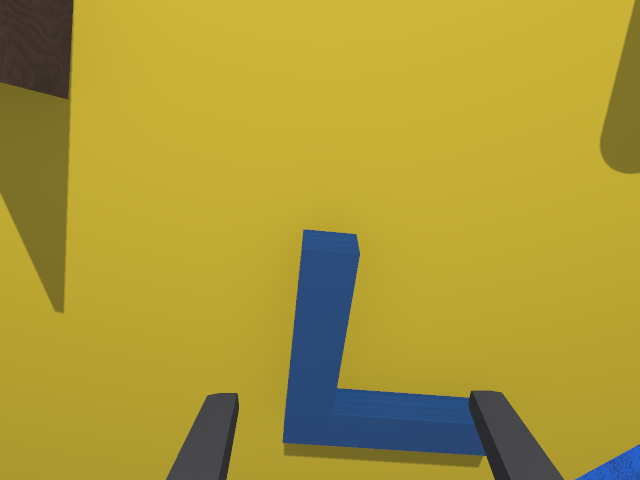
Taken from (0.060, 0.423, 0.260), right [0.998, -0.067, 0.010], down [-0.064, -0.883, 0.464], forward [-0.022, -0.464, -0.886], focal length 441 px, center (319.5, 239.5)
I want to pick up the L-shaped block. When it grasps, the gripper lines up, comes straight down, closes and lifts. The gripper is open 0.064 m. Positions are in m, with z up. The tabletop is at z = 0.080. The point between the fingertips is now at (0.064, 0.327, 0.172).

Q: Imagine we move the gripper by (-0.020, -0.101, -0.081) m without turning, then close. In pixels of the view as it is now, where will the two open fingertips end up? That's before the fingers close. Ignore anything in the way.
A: (253, 416) and (370, 415)

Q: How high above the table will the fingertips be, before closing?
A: 0.011 m

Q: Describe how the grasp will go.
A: A finger hits the L-shaped block on the way in.

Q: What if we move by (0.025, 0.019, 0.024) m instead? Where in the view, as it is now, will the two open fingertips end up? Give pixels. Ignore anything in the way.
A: (326, 418) and (633, 415)

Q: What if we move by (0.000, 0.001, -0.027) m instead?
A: (250, 334) and (444, 333)

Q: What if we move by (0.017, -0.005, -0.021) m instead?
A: (304, 356) and (501, 354)

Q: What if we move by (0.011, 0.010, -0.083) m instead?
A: (290, 229) and (438, 228)
